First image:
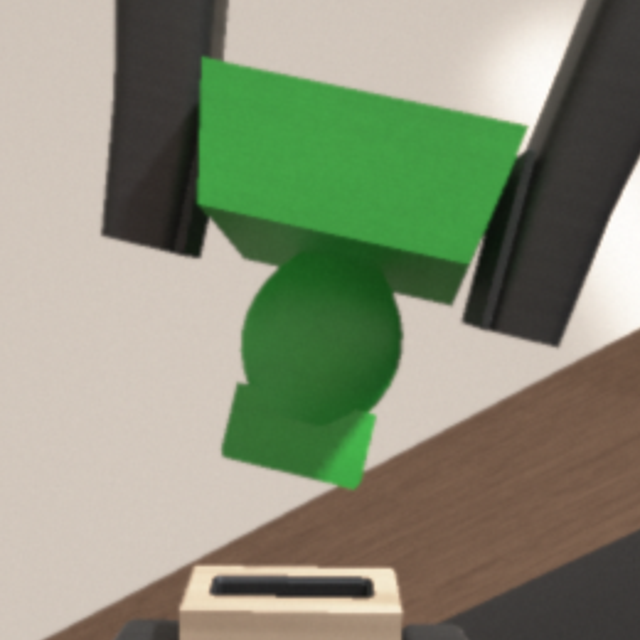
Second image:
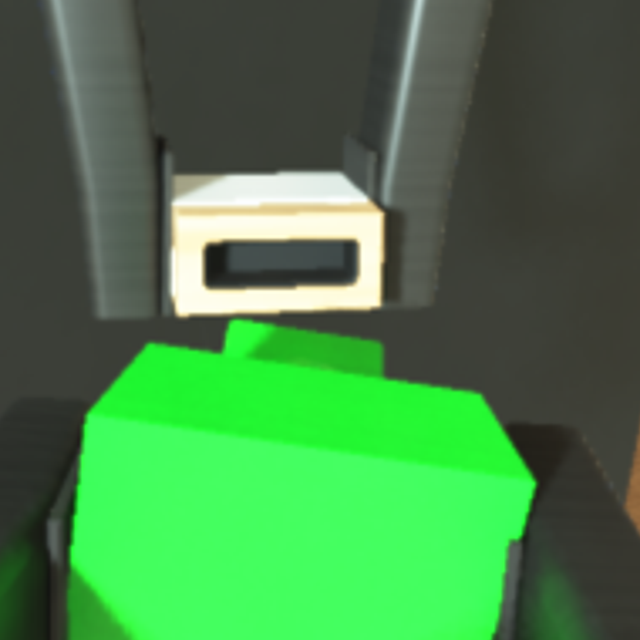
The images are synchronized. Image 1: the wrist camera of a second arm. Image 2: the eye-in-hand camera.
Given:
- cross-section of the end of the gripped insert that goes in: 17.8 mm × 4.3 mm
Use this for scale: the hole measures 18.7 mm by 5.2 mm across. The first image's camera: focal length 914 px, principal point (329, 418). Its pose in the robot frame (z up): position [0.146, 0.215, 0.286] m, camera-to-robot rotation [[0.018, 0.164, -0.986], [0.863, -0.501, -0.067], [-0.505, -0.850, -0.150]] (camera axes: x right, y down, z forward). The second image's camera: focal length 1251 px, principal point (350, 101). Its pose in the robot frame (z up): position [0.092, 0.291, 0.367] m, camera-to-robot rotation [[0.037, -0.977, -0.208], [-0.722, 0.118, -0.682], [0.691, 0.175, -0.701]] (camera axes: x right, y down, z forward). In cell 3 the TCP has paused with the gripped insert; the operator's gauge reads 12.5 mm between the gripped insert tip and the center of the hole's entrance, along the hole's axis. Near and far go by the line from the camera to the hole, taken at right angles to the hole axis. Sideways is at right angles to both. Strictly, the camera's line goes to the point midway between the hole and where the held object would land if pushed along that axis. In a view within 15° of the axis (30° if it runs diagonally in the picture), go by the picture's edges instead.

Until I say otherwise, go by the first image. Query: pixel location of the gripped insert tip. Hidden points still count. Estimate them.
(289, 473)
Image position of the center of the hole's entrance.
(292, 586)
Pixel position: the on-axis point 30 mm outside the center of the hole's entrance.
(295, 343)
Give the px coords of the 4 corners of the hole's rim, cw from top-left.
(218, 576), (367, 578), (369, 596), (213, 594)
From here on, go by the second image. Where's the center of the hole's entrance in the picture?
(282, 263)
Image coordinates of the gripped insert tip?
(304, 345)
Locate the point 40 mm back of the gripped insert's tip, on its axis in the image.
(281, 598)
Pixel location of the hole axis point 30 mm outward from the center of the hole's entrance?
(329, 340)
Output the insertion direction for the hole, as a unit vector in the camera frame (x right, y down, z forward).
[-0.21, -0.14, 0.97]
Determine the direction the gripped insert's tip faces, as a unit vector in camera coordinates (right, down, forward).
[0.01, -0.37, 0.93]
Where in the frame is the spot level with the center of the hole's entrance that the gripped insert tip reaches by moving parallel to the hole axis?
(286, 313)
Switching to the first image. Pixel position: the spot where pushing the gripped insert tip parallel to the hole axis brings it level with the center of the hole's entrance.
(288, 565)
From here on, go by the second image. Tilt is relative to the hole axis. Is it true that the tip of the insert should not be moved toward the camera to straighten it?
Yes
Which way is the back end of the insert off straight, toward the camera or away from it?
Away from the camera, by 6°.
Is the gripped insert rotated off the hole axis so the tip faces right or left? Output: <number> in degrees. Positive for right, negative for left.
18
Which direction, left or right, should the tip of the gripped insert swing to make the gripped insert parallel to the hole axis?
left
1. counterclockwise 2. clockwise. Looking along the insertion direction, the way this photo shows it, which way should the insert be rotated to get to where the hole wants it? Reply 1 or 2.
1
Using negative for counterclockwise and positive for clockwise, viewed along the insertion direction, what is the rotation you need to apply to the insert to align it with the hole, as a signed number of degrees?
-7°
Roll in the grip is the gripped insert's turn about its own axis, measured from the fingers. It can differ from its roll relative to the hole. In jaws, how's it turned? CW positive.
+7°
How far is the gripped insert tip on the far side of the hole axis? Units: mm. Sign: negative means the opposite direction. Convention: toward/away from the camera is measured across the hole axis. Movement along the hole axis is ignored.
6.0
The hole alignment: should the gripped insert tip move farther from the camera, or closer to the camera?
closer
